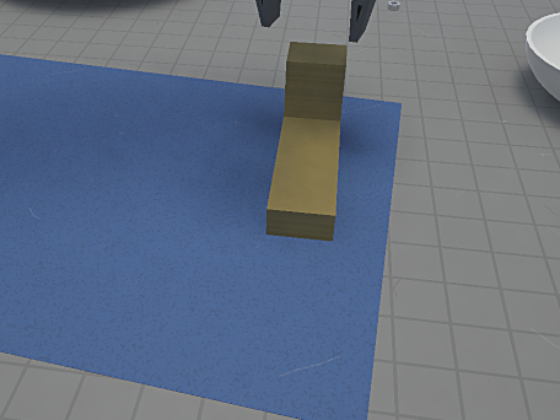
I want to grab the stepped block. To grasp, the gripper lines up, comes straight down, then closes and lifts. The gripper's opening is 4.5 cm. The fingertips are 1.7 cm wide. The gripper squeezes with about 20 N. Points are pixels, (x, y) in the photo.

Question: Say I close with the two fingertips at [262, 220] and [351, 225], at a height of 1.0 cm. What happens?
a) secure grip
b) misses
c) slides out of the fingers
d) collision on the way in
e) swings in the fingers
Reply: a
